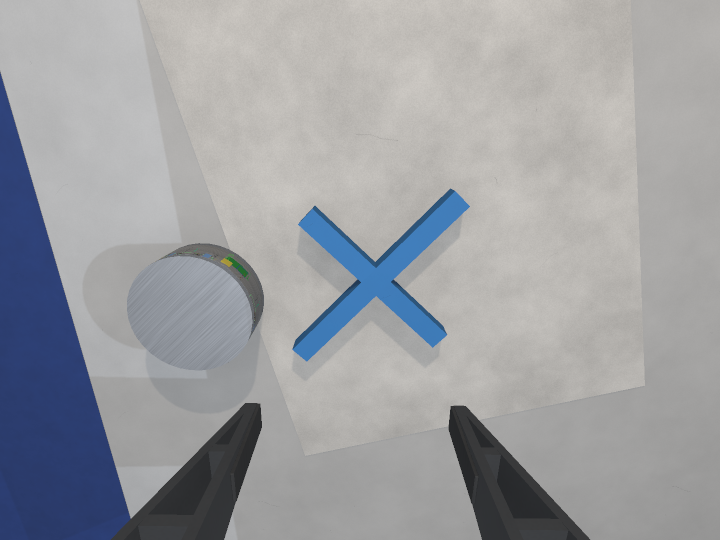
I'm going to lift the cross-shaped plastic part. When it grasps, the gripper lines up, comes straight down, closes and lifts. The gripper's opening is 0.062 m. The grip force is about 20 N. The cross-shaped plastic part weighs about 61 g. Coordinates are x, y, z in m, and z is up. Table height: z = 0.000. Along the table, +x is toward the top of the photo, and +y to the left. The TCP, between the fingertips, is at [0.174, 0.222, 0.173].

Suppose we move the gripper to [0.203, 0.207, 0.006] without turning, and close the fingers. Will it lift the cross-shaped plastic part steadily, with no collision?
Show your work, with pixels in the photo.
Open fingertips: [335, 226] and [422, 227]
Their height above the table: 0.006 m
Way in: a finger hits the cross-shaped plastic part at [332, 227].
Answer: No

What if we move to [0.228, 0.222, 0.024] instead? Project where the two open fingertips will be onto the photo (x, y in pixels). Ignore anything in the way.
[309, 194] and [405, 195]

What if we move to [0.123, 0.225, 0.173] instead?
[262, 531] and [429, 533]

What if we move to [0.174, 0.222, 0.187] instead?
[250, 444] and [459, 447]

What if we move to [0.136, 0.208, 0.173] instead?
[307, 505] and [479, 507]

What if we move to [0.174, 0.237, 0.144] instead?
[239, 367] and [394, 369]

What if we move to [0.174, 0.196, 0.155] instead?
[340, 383] and [505, 385]

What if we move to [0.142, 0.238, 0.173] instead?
[221, 492] and [396, 494]

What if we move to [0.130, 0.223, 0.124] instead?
[289, 425] and [418, 427]
